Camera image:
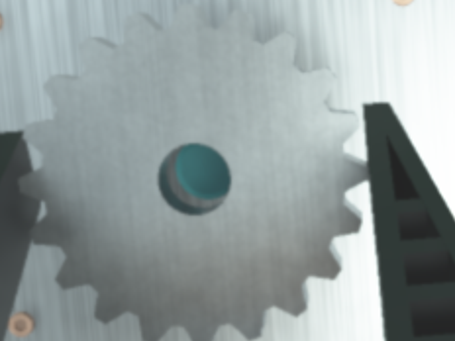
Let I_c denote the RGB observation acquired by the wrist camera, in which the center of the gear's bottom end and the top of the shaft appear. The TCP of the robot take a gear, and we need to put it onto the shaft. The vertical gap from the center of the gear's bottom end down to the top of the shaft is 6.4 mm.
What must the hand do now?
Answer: It's lined up and straight, so slide it straight on.
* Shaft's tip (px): (207, 168)
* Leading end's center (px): (202, 172)
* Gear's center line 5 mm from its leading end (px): (197, 176)
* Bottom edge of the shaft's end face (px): (208, 194)
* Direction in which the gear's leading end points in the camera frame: [-0.04, -0.12, 0.99]
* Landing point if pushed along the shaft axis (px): (207, 168)
